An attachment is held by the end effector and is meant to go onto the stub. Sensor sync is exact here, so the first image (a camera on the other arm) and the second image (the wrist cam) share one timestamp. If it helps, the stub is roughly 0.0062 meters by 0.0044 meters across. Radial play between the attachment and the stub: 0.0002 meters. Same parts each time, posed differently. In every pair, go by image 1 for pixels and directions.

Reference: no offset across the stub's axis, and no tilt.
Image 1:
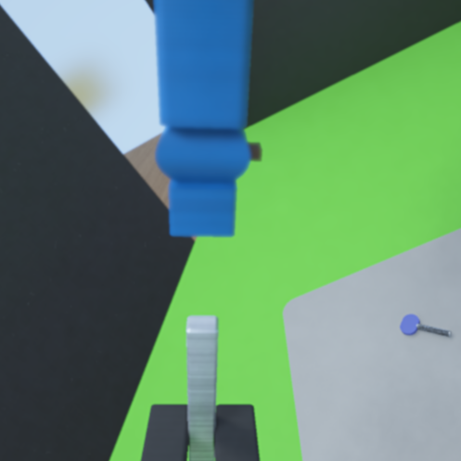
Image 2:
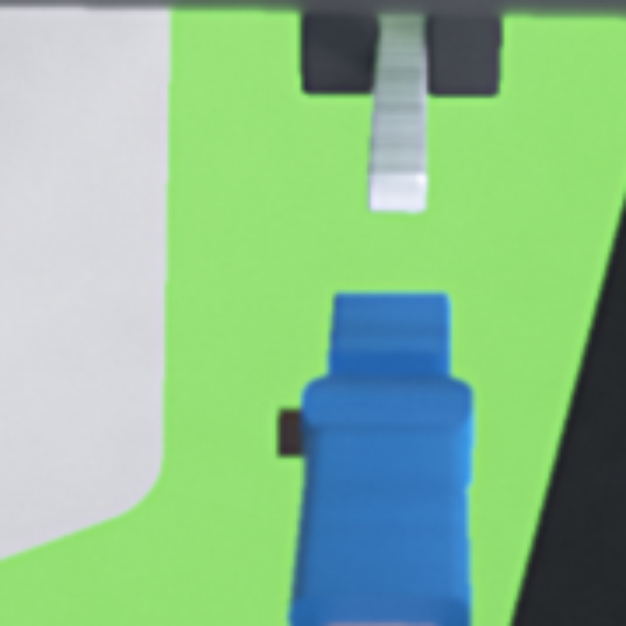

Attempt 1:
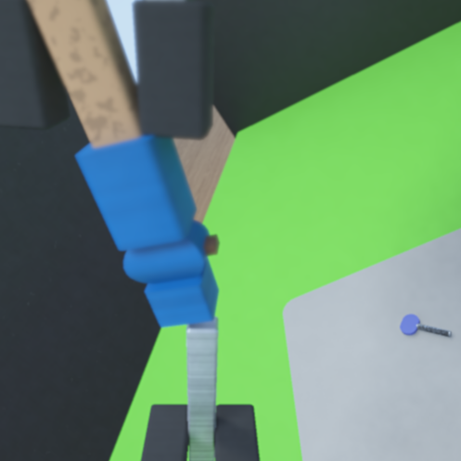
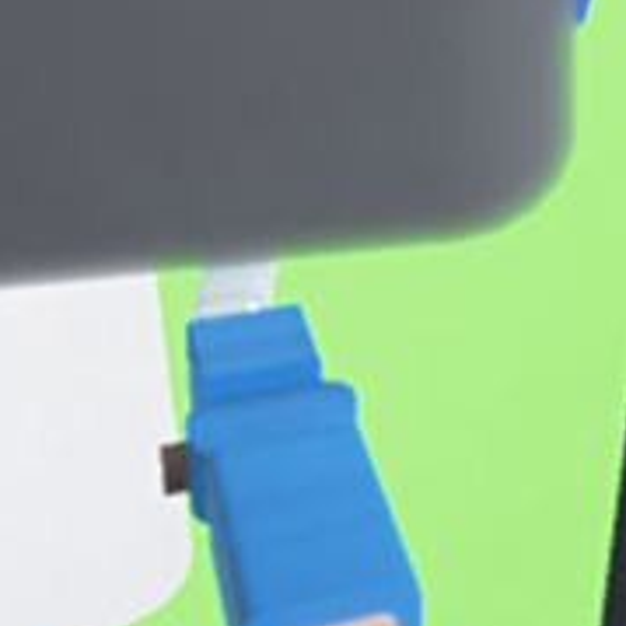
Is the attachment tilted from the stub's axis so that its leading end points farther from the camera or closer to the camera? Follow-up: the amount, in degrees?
Closer, 1°

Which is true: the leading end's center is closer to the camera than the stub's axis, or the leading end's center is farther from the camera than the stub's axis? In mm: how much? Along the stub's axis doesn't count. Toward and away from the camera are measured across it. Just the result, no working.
0 mm

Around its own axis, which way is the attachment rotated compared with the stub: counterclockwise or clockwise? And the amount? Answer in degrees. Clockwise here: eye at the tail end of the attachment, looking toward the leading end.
Clockwise, 7°
